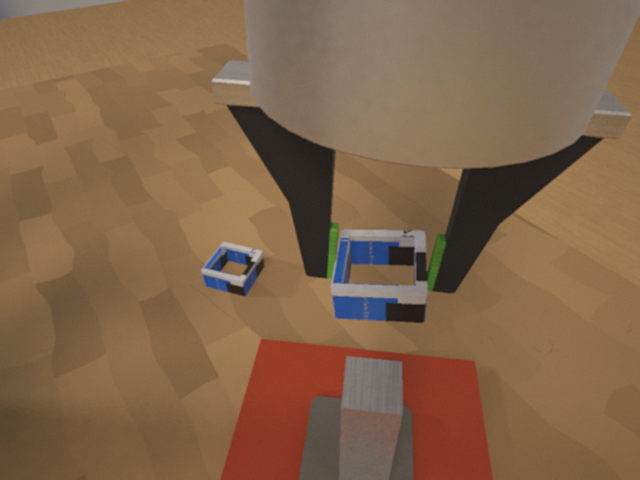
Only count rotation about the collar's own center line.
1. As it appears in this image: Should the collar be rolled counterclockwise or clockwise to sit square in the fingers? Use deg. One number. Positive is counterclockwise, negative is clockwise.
1
